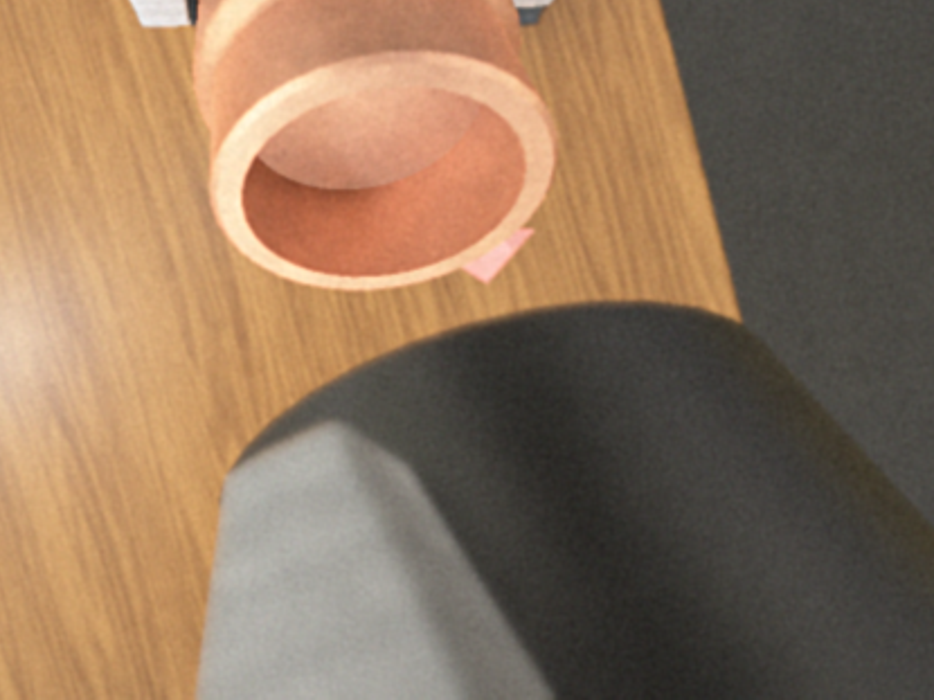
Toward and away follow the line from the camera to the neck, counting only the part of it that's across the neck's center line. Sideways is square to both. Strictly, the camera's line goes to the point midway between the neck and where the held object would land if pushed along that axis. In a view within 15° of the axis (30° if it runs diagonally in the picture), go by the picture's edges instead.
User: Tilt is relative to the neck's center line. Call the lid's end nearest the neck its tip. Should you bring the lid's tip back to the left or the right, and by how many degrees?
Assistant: The right, 9°

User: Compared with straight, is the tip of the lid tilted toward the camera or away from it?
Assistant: The tip is tilted 2° away from the camera.

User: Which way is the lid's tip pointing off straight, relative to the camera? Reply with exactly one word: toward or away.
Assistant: away

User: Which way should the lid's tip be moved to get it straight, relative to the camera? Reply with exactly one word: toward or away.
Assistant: toward

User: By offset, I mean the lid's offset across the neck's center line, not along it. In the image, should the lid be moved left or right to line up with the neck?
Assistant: Left

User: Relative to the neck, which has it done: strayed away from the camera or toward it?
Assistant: away

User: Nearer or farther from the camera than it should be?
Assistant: farther
